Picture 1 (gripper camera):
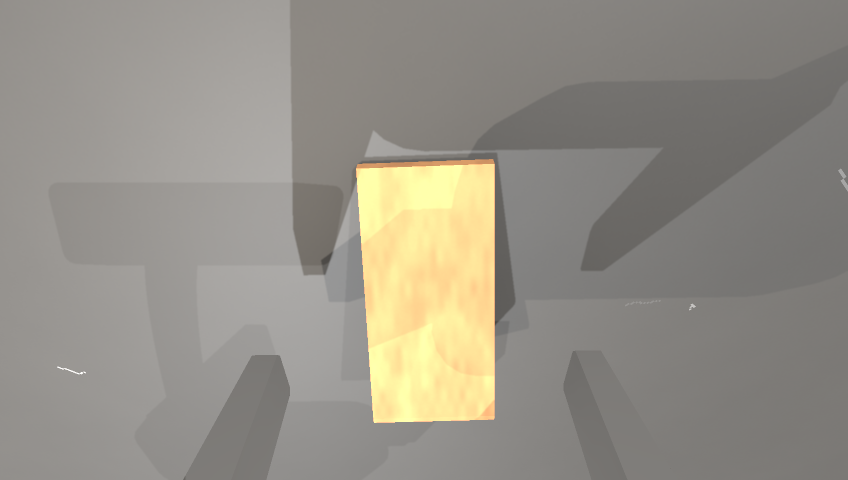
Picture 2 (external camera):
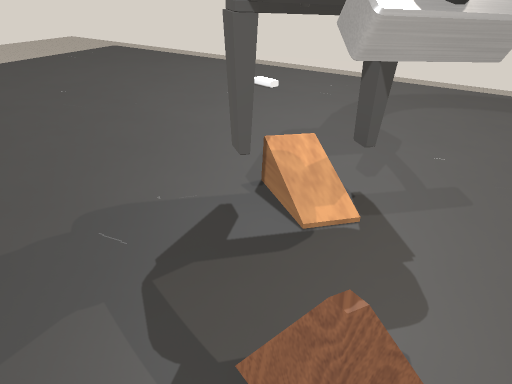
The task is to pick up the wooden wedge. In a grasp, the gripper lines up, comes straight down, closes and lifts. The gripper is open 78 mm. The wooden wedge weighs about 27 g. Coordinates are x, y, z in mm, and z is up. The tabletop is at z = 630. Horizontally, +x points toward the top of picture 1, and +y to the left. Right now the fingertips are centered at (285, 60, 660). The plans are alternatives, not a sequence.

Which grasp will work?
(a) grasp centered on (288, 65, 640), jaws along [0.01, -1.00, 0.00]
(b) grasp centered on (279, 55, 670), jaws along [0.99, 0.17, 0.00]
(a)
